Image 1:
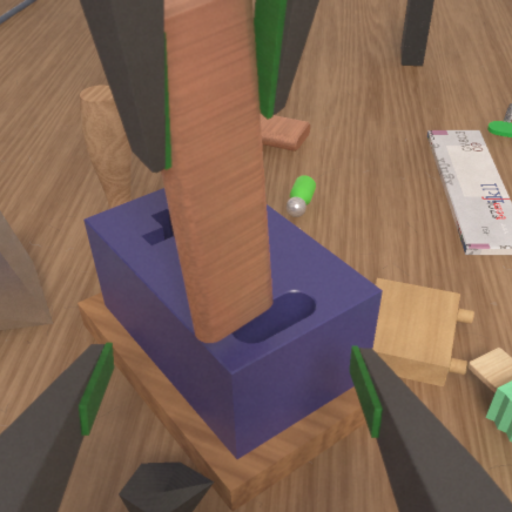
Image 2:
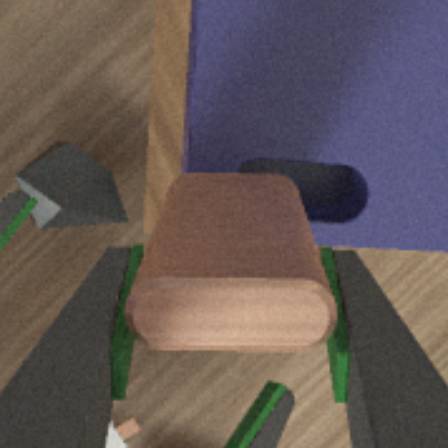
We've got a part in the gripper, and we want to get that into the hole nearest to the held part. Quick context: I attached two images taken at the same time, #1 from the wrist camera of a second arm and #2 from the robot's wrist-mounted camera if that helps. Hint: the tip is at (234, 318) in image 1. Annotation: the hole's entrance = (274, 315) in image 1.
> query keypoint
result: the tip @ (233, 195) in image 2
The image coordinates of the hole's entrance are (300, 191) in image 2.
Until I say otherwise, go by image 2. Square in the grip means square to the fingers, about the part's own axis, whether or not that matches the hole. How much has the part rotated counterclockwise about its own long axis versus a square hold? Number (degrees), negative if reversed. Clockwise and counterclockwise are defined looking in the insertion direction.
0.0

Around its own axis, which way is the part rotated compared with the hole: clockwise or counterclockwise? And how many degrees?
counterclockwise, 3.1 degrees

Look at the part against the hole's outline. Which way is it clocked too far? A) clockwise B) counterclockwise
B

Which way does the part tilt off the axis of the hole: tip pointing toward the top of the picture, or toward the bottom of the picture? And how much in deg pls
down, 0.2 degrees

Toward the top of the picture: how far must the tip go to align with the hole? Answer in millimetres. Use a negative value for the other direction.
-1

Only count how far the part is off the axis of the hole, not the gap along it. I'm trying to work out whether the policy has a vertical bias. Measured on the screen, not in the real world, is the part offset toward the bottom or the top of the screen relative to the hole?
Top

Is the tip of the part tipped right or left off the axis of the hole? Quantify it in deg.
right, 3.9 degrees

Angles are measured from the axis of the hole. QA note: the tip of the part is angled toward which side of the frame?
Right

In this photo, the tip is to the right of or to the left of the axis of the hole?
left

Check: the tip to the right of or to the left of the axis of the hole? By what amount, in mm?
left, 16 mm
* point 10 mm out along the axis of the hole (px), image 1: (274, 293)
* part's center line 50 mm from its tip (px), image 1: (216, 184)
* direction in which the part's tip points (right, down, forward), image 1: [0.06, 0.67, 0.74]
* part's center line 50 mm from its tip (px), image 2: (232, 243)
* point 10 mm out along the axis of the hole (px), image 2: (305, 199)
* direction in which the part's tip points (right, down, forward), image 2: [-0.04, -0.21, 0.98]
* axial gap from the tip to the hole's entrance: 8 mm
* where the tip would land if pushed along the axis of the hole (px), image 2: (230, 189)
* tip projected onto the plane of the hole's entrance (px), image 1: (235, 336)

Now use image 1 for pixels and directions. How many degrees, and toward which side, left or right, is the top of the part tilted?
3.2 degrees, left

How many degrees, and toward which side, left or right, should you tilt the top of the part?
3.2 degrees, right
